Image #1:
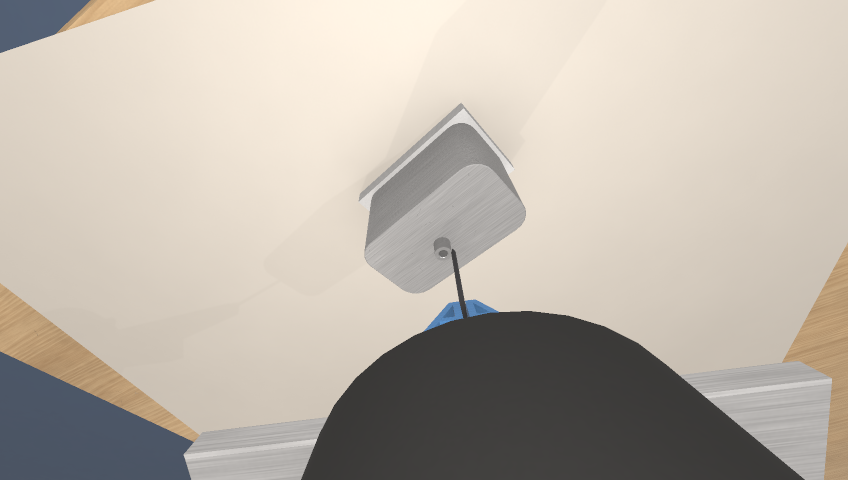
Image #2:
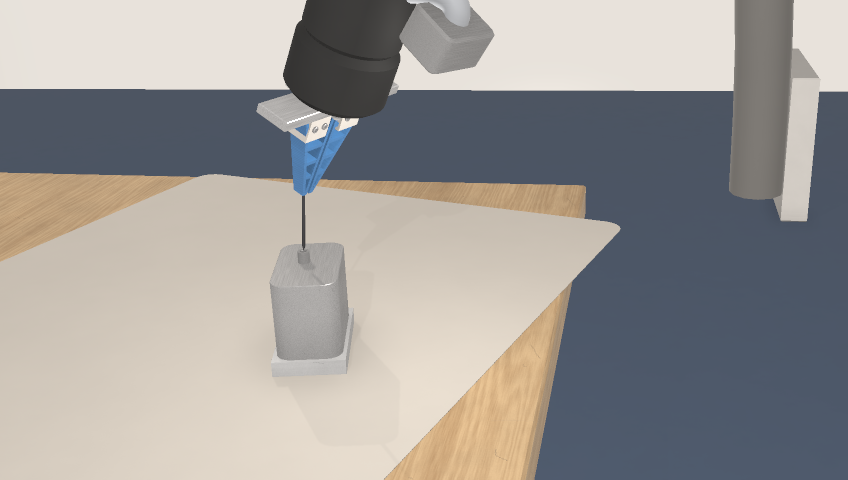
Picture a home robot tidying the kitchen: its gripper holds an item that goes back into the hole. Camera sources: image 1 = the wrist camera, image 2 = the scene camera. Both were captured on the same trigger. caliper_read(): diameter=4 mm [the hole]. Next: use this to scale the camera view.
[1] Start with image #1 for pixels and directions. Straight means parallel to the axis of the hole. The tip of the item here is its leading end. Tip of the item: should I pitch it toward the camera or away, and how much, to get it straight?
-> Toward, 6°
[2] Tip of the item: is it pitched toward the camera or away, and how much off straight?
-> Away, 6°
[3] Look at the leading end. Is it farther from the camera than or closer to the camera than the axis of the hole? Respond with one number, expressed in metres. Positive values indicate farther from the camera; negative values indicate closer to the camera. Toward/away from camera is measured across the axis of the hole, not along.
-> -0.004
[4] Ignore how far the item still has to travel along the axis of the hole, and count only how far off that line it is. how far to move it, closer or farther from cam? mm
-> farther, 4 mm
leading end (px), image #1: (452, 248)
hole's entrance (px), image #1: (443, 253)
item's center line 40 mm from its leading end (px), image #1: (464, 313)
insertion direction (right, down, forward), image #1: [-0.05, -0.59, 0.80]
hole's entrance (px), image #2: (303, 251)
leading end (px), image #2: (303, 250)
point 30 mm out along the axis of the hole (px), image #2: (299, 204)
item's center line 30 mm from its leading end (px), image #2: (303, 204)
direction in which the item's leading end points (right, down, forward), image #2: [-0.04, 0.92, 0.40]
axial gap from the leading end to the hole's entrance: 0.003 m
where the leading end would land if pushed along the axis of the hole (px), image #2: (304, 254)
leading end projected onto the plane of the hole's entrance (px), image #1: (452, 245)
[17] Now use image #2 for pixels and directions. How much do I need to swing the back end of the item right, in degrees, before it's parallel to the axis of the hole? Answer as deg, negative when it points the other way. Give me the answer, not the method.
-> -4
